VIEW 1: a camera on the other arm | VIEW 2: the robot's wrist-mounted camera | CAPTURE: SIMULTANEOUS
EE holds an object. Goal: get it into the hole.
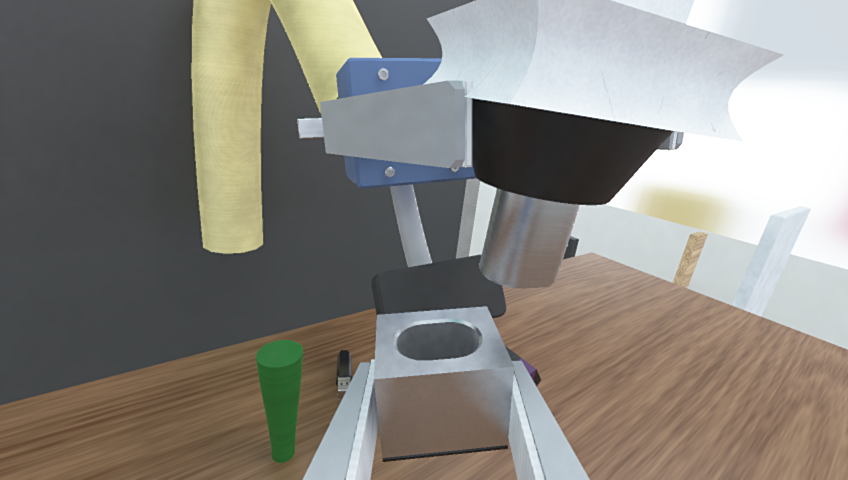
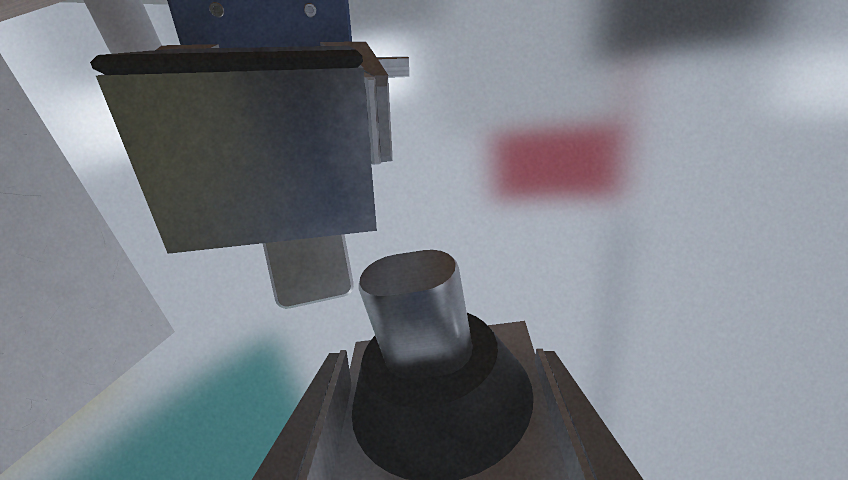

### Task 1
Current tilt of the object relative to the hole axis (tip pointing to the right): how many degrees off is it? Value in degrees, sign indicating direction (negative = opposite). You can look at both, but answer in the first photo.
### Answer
-10.2

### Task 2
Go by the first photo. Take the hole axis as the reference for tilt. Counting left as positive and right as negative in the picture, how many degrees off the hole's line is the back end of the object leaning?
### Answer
-10.2°

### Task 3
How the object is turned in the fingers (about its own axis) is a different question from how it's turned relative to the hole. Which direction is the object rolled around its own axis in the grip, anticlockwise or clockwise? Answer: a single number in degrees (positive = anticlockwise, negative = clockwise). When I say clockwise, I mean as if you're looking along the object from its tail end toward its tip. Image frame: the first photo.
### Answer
-0.2

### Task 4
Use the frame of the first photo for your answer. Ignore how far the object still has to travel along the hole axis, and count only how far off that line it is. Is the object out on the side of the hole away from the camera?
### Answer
Yes

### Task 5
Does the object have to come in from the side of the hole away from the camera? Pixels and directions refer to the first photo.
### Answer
Yes

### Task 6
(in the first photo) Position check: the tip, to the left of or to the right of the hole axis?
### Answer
Right

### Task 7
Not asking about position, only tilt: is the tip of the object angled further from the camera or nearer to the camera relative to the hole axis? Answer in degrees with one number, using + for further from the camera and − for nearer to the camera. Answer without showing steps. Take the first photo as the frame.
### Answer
-2.1

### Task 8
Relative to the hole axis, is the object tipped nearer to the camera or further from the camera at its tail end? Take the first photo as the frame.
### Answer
Further

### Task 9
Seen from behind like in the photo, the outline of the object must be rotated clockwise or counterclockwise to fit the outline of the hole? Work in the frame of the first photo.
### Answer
clockwise

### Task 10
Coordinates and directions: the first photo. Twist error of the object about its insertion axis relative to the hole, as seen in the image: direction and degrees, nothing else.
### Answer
counterclockwise 13.5°

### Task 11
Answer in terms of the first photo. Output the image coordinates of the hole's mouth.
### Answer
[438, 337]

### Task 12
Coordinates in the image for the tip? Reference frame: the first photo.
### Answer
[516, 274]

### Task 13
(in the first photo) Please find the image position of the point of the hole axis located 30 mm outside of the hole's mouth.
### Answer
[435, 230]

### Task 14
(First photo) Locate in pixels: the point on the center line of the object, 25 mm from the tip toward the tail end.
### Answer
[541, 183]

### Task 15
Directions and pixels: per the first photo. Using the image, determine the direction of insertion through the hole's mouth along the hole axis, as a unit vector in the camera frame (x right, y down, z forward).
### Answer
[0.03, 0.92, 0.38]

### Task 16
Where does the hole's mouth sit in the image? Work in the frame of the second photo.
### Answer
[285, 209]

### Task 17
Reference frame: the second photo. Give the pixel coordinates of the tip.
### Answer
[407, 271]

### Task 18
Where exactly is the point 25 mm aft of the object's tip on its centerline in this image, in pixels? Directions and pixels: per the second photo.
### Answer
[428, 353]

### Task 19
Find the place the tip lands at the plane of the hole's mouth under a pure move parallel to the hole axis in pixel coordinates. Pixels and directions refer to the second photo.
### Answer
[404, 211]

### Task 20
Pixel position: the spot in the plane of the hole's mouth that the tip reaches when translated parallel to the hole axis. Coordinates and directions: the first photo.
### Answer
[513, 317]

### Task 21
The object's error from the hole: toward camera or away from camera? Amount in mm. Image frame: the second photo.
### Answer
Toward camera, 6.6 mm.

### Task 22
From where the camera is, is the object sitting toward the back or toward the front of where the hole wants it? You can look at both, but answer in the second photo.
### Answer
front
